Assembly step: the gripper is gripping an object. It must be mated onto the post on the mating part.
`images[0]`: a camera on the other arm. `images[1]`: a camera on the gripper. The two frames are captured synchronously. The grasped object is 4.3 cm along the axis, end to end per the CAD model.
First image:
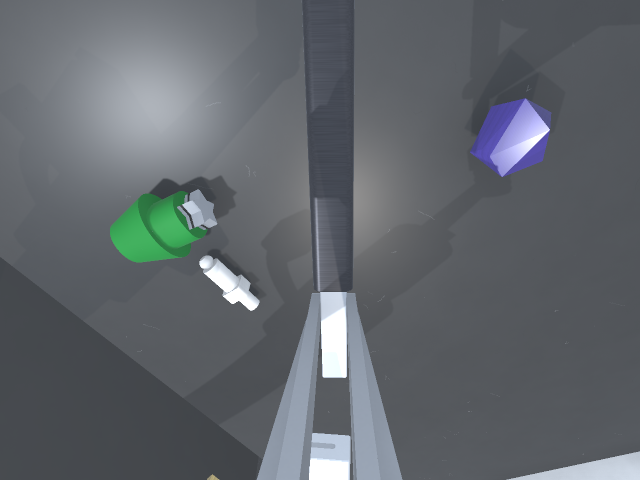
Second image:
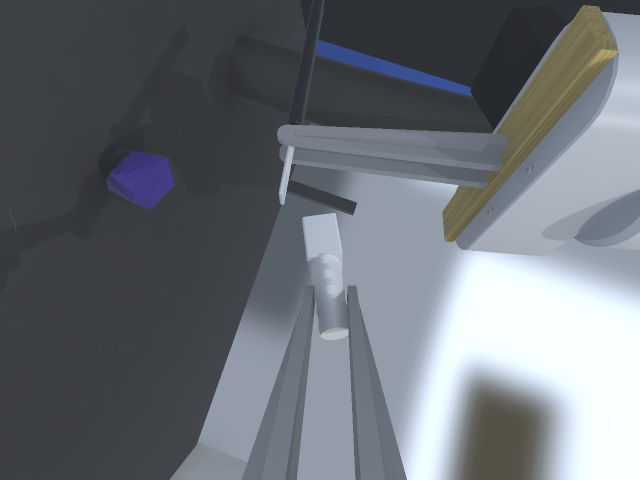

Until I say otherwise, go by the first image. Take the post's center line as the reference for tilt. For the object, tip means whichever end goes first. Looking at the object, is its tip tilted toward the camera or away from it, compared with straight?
away
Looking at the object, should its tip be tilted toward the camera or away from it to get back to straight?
toward
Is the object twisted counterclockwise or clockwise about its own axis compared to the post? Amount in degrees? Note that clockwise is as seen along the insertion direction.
4 degrees counterclockwise
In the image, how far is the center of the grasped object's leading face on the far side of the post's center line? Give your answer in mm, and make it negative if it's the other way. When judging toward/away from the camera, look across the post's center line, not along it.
-18
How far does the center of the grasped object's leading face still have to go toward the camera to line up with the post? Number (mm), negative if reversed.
-18
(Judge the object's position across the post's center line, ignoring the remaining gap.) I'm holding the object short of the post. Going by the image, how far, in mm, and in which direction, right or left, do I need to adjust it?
6 mm, right
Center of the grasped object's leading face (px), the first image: (321, 445)
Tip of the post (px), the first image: (334, 376)
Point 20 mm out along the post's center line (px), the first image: (335, 415)
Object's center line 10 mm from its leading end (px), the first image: (320, 471)
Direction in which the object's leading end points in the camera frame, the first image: [0.01, -0.99, -0.13]
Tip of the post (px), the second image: (281, 199)
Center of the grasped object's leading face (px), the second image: (319, 227)
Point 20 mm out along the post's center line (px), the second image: (273, 240)
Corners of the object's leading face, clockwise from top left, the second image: (301, 216), (335, 212), (335, 236), (305, 240)
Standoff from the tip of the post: 14 mm
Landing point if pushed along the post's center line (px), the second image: (323, 198)
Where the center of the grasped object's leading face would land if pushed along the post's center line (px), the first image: (320, 415)
